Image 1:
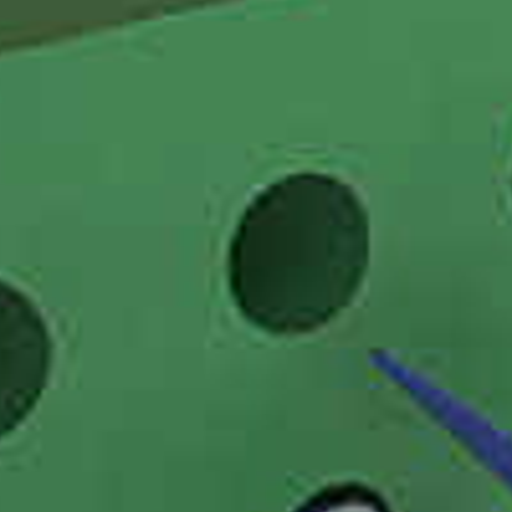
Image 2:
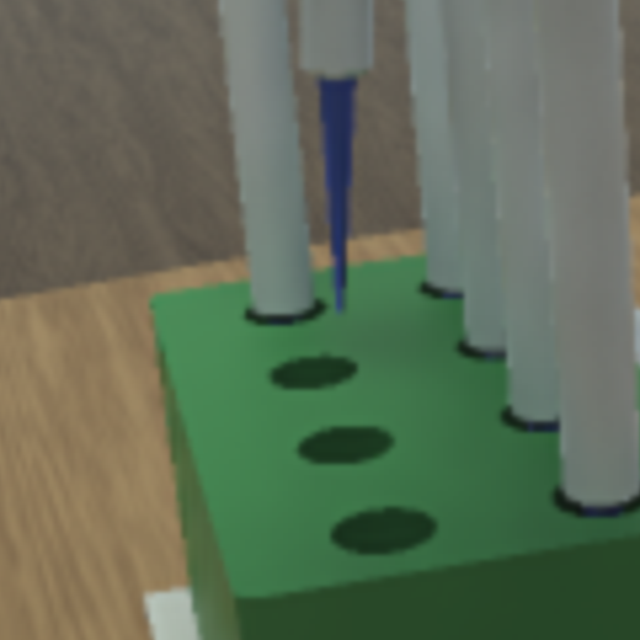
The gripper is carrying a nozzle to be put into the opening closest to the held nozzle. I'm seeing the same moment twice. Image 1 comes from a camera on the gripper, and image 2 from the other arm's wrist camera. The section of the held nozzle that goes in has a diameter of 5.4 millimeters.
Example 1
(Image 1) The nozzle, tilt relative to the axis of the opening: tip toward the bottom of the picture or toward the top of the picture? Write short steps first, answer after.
Tip at (374, 354)
10 mm back along its center line: (454, 417)
If it were straight, that would be at (454, 408)
The difference has a component of 7.7 px toward the bottom of the picture
At about 13.37 px/mm, that's 7.7 / 13.37 = 0.6 mm
Its rear end leans asin(0.6 / 10) = 3° that way, so its tip points toward the top of the picture
Answer: Up
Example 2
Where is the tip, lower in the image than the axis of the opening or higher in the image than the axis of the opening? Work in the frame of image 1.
Lower
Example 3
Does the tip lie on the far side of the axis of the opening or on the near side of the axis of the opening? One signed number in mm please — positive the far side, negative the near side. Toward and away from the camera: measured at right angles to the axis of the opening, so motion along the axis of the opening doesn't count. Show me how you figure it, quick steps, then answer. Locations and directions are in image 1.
Image 1: tip at (374, 354), opening at (300, 255)
Image 2: tip at (340, 311), opening at (313, 372)
Let g be the gap along the axis, d the offset away from image 1's camera, and s the offset downward in image 1
s ≈ 3.2 mm
In image 1 it looks 8.3 mm out along the axis: 0.65 g + 0.76 d - 0.01 s = 8.3
In image 2 it looks 8.2 mm out along the axis: 0.93 g + 0.29 d - 0.23 s = 8.2
Solving: g = 8.4 mm, d = 3.7 mm
Answer: 3.7
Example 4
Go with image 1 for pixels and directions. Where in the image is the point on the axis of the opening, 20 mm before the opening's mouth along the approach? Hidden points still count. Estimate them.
(460, 360)
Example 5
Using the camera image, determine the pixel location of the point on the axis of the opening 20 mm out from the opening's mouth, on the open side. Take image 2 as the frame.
(298, 240)
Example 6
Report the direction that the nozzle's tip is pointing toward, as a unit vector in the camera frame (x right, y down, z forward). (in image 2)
[-0.01, 0.89, 0.46]
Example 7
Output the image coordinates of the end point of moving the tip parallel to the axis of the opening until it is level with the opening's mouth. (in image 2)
(345, 366)
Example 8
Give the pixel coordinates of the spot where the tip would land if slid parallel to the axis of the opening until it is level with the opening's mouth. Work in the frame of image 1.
(310, 311)
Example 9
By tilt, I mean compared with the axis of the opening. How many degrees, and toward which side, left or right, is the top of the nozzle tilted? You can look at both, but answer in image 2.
5 degrees, right
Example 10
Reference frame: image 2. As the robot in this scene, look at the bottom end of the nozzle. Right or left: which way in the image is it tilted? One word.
left
